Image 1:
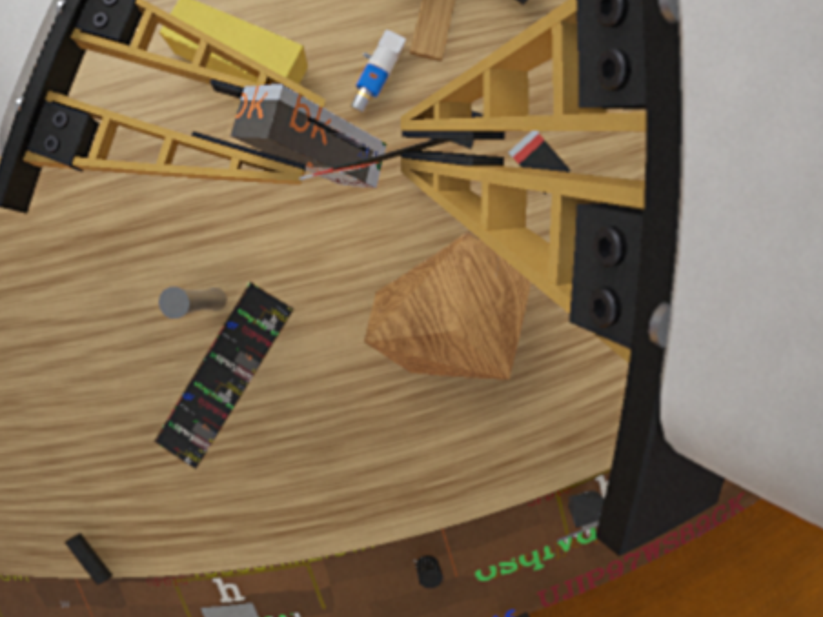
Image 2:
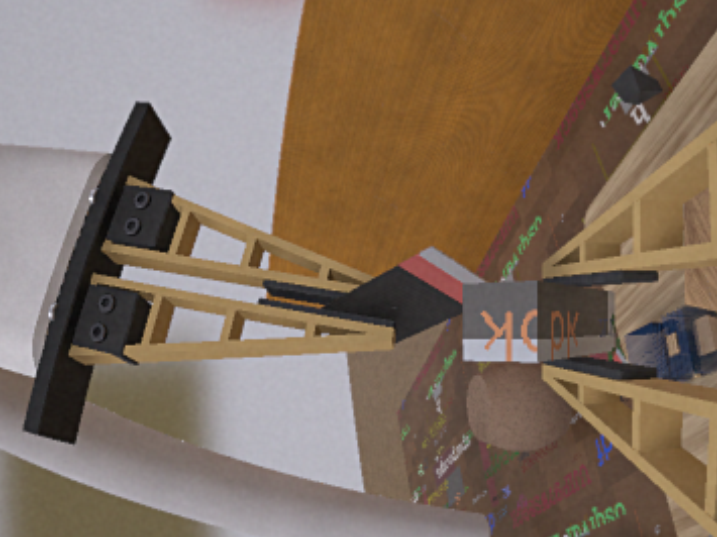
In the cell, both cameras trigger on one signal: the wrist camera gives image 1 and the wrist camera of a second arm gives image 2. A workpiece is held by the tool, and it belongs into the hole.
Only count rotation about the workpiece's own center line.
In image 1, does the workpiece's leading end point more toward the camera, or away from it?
Away
